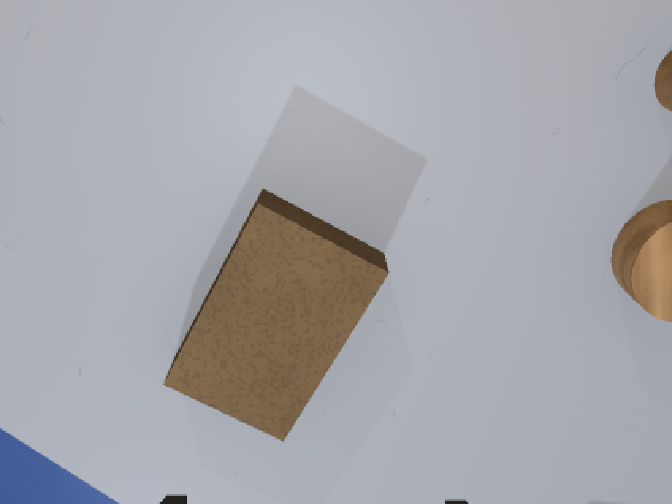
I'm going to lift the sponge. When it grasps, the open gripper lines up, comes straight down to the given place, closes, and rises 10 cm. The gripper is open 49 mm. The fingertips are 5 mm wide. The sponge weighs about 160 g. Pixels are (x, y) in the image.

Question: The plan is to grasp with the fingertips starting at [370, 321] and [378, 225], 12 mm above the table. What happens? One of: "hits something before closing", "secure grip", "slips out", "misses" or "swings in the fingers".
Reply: slips out
